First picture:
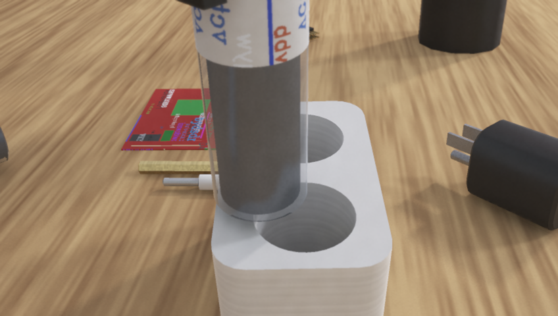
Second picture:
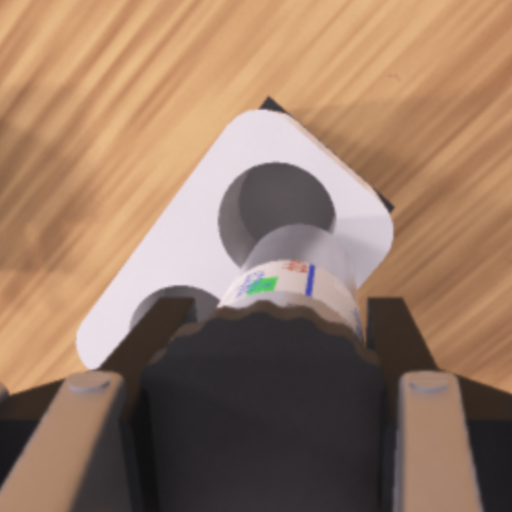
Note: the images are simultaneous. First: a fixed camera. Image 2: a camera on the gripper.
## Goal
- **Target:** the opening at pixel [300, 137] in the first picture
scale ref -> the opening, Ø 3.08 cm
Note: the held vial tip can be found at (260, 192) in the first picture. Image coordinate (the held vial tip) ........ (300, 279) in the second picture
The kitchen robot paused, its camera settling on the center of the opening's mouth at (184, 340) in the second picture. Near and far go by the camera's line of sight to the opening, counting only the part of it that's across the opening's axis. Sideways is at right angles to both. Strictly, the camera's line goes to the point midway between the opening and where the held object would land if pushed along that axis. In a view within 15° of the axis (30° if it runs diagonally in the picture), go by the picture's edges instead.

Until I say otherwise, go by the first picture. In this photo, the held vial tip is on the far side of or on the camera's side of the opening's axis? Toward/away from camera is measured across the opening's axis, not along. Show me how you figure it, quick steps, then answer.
The first picture: tip at (260, 192), opening at (300, 137)
The second picture: tip at (300, 279), opening at (184, 340)
Let g be the gap along the axis, d the offset away from the first picture's camera, and s the offset to the right in the first picture
s ≈ -13.6 mm
In the first picture it looks -16.7 mm out along the axis: 0.82 g + 0.57 d + 0.02 s = -16.7
In the second picture it looks -29.5 mm out along the axis: 0.35 g + 0.93 d - 0.07 s = -29.5
Solving: g = 3.7 mm, d = -34.1 mm
=> Camera's side
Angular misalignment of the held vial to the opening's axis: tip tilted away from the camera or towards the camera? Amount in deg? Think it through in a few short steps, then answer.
Tip at (260, 192)
50 mm back along its center line: (252, 40)
If it were straight, that would be at (251, 40)
The difference has a component of 0.3 px away from the camera
At about 1.72 px/mm, that's 0.3 / 1.72 = 0.2 mm
Its back end leans asin(0.2 / 50) = 0° that way
=> 0 deg
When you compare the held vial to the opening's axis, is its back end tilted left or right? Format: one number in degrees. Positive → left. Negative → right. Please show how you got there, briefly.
Tip at (260, 192)
50 mm back along its center line: (252, 40)
If it were straight, that would be at (251, 40)
The difference has a component of 0.9 px right
At about 3.96 px/mm, that's 0.9 / 3.96 = 0.2 mm
Its back end leans asin(0.2 / 50) = 0° that way
=> 0
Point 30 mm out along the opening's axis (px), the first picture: (300, 61)
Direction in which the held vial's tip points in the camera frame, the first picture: [0.02, 0.80, 0.60]
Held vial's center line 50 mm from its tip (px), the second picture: (288, 333)
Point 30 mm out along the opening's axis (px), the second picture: (160, 378)
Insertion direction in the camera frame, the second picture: [0.00, -0.35, 0.94]
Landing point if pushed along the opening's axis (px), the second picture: (300, 276)
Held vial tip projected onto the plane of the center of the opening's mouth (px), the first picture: (261, 201)
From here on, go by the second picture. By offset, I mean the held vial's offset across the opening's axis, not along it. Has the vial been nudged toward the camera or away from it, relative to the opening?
Toward it
